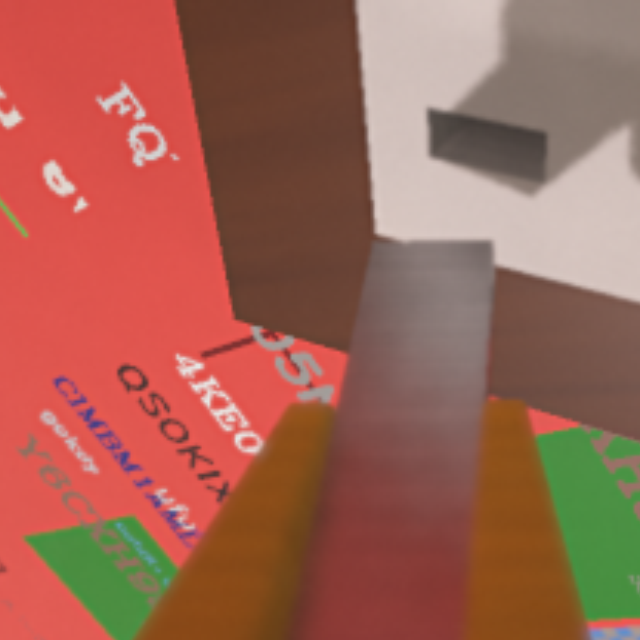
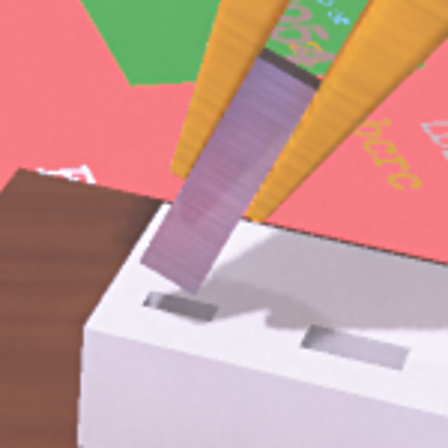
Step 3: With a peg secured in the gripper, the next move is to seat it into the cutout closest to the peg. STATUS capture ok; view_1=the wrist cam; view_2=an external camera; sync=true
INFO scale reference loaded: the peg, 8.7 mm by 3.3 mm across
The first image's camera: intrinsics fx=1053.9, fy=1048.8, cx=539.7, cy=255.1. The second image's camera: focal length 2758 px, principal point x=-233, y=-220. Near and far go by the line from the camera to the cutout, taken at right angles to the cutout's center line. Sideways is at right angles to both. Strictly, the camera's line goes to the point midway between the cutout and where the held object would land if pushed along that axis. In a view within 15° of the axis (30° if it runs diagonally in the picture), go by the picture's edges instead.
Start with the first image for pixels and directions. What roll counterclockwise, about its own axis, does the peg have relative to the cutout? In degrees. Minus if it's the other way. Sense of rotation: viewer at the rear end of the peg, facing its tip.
1.8

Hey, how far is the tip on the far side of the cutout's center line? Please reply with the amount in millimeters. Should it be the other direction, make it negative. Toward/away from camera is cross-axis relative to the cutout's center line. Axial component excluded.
5

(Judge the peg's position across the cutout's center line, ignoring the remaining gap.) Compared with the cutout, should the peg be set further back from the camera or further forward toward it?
Further forward

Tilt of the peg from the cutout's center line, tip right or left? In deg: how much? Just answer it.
left, 18.7°
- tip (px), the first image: x=435, y=258
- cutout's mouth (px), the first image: x=486, y=145
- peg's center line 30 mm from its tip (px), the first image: x=388, y=606
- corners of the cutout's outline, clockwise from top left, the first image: x=426, y=106, x=547, y=132, x=545, y=184, x=428, y=157
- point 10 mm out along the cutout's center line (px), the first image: x=425, y=209
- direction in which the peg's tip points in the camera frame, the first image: [0.00, -0.59, 0.81]
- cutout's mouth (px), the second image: x=180, y=306
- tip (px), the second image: x=169, y=272
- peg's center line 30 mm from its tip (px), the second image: x=266, y=108
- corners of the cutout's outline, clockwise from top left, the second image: x=150, y=290, x=219, y=306, x=210, y=322, x=141, y=305
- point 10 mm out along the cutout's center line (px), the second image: x=185, y=242
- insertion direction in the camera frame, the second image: [-0.01, 0.93, 0.36]
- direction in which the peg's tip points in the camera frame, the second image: [-0.35, 0.80, 0.49]
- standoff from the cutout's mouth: 8 mm
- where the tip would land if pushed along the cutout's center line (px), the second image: x=166, y=324
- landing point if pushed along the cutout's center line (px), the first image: x=481, y=205
